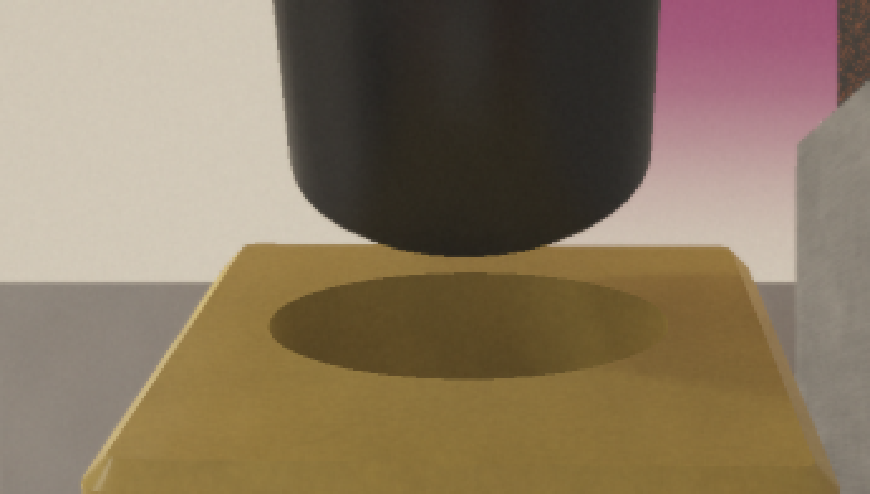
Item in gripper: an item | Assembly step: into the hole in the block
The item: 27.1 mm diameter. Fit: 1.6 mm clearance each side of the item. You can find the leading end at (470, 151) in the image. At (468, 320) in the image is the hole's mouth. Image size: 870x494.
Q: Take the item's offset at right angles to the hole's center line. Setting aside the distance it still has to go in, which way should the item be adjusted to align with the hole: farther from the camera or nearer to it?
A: Nearer
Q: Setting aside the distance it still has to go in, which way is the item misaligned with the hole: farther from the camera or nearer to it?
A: Farther
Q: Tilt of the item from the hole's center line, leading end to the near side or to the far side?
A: Far side
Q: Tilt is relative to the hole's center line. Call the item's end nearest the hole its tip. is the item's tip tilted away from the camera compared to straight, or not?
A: yes
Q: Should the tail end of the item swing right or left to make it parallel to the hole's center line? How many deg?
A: 1.1 deg right
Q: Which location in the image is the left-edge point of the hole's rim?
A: (269, 321)
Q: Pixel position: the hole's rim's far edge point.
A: (468, 272)
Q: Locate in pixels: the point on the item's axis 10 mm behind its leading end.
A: (467, 31)
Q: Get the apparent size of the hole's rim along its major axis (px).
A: 399
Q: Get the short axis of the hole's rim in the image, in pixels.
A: 106
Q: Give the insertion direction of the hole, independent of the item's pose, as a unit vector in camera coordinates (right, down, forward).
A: [0.01, 0.92, 0.40]
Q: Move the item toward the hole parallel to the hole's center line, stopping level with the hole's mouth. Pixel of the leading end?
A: (470, 307)
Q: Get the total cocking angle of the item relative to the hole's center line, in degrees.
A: 23.5
